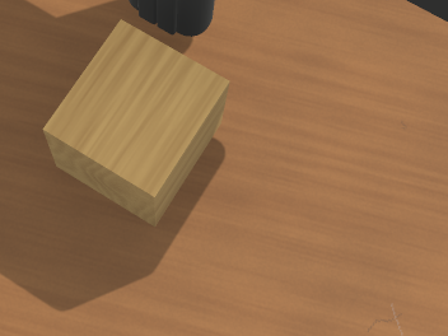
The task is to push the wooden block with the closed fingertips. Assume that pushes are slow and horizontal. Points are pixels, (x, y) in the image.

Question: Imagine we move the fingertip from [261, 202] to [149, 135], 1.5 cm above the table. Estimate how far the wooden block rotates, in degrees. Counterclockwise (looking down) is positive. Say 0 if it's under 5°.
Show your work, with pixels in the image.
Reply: In the image, it goes mostly left.
The center of mass is at [138, 126].
The push's line passes through the center of mass.
Pushing left, through the center of mass, slides it with almost no turn.
Answer: 0
